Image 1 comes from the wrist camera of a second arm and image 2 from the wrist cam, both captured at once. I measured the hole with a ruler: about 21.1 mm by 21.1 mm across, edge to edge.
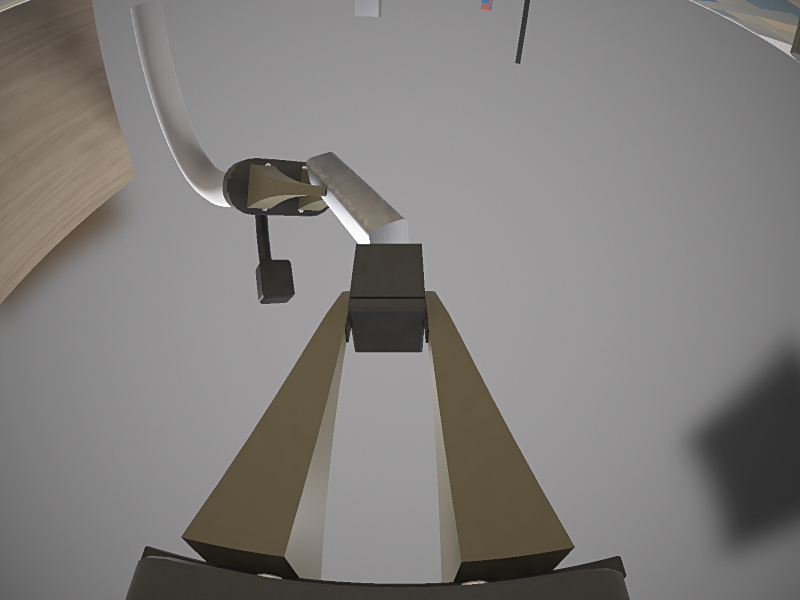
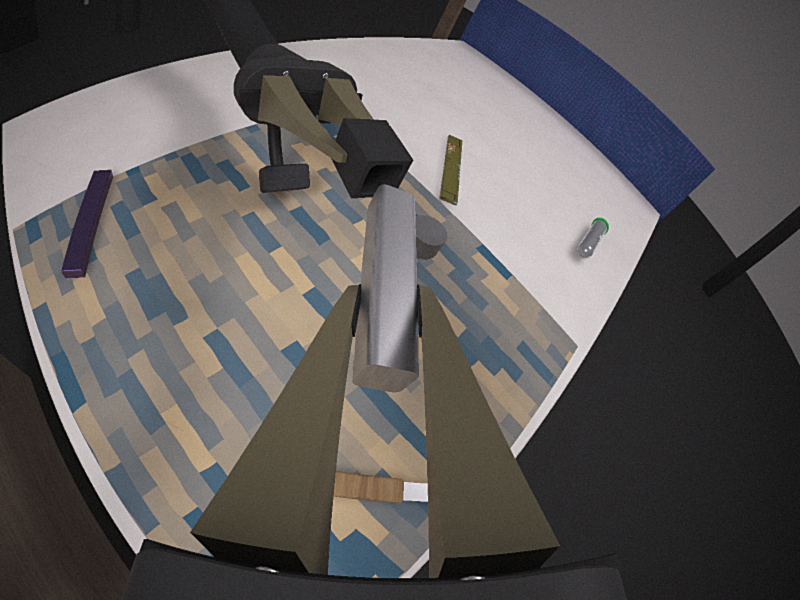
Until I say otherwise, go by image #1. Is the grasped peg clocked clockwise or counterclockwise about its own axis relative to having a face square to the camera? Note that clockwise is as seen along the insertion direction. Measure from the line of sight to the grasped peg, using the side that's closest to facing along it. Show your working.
Across its leading end, its midline runs from (370, 248) to (408, 234)
Square to the camera, that would run from (373, 256) to (405, 227)
So it's rolled about 28° counterclockwise
Answer: counterclockwise
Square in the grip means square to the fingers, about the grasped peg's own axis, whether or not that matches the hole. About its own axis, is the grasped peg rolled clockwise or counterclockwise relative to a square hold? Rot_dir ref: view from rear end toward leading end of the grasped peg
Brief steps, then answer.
Across its leading end, its midline runs from (370, 248) to (408, 234)
Square in the fingers, that would run from (371, 241) to (407, 242)
So it's rolled about 25° clockwise
Answer: clockwise
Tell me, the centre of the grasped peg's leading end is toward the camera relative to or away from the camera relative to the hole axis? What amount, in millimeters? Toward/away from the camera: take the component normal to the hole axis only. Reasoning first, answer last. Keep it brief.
Image #1: leading end at (389, 241), hole at (389, 267)
Image #2: leading end at (391, 203), hole at (382, 179)
Let g be the gap along the axis, d the offset away from image #1's camera, and s the offset to the right in image #1
s ≈ -0.2 mm
In image #1 it looks 12.4 mm out along the axis: 0.67 g - 0.74 d = 12.4
In image #2 it looks -2.2 mm across the axis (right is positive): 0.63 d + 0.78 s = -2.2
Solving: g = 14.9 mm, d = -3.2 mm
Answer: 3.2 mm toward
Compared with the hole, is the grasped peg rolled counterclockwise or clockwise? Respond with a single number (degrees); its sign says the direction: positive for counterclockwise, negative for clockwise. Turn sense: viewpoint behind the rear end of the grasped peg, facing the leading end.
-3
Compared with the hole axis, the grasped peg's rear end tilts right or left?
left
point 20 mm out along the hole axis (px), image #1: (390, 240)
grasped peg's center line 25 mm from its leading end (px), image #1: (368, 217)
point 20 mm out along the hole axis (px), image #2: (397, 206)
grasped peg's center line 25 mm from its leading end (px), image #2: (389, 235)
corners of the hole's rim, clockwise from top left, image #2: (372, 165), (405, 165), (391, 192), (359, 194)
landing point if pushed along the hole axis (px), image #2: (380, 183)
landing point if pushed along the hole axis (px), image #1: (389, 261)
